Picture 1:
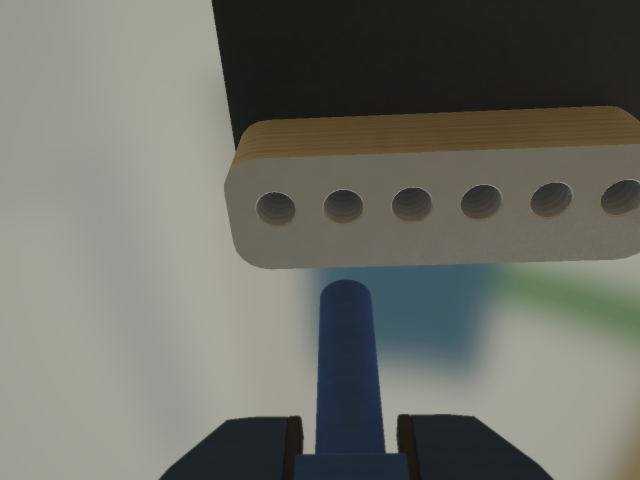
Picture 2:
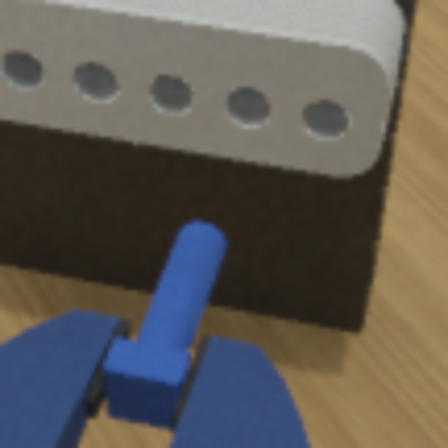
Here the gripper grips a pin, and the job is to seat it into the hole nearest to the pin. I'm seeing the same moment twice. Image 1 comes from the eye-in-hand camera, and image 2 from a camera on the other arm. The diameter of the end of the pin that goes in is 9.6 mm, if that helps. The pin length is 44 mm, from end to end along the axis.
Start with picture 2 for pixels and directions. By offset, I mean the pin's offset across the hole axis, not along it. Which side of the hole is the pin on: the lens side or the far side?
the far side

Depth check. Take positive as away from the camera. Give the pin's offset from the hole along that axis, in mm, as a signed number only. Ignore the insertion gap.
+4
